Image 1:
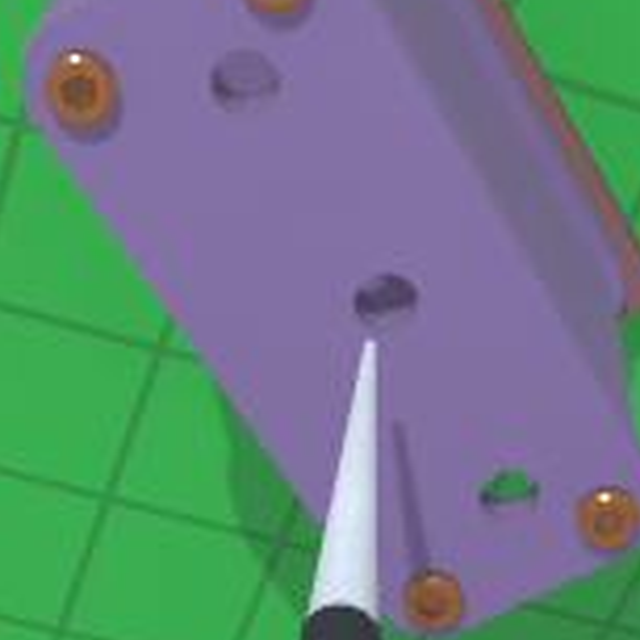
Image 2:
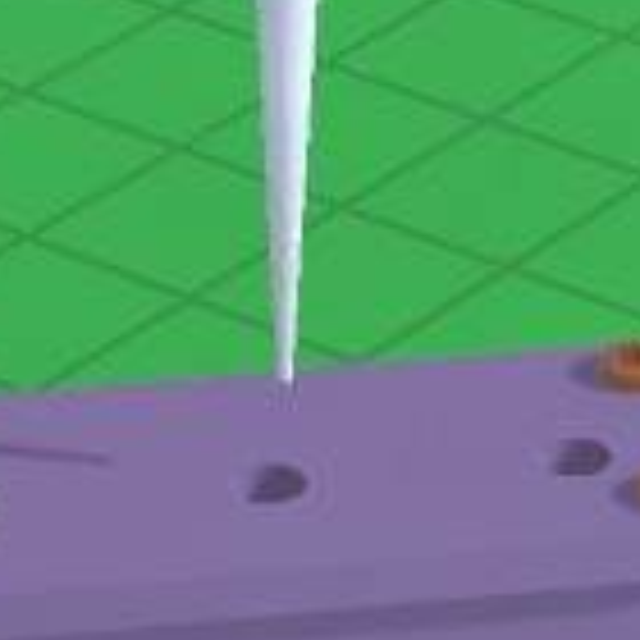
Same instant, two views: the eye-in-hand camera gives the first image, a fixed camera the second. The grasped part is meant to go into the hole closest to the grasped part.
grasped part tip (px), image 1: (370, 345)
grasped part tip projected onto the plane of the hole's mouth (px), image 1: (369, 295)
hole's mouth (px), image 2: (268, 483)

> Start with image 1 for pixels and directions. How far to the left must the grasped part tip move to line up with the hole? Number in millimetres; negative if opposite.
-2

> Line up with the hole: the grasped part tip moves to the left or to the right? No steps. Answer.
right
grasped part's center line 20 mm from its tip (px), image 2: (285, 145)
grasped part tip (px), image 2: (284, 379)
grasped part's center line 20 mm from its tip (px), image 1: (357, 471)
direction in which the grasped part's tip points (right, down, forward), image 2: [-0.07, 0.88, 0.46]
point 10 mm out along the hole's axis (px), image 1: (388, 361)
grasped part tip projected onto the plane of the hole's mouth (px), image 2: (286, 475)

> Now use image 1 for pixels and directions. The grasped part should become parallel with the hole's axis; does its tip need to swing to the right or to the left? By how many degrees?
4 deg left

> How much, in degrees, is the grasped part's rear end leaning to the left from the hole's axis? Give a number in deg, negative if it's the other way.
4
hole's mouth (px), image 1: (386, 303)

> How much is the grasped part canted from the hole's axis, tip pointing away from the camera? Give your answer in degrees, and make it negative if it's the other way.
0

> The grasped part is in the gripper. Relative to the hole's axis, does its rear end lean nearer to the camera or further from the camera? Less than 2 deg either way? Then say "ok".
ok

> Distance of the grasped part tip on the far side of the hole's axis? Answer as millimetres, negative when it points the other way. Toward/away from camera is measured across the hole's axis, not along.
-1

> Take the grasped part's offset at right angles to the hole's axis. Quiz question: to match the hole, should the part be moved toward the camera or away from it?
Away from it
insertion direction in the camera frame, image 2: [-0.05, 0.85, 0.52]
